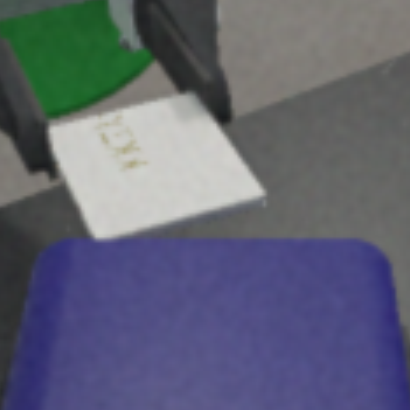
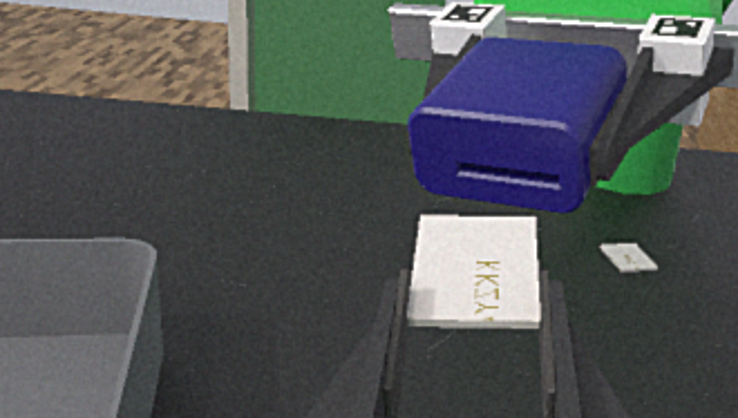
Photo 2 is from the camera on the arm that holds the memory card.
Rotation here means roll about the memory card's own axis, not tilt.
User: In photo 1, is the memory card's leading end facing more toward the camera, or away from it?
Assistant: Toward
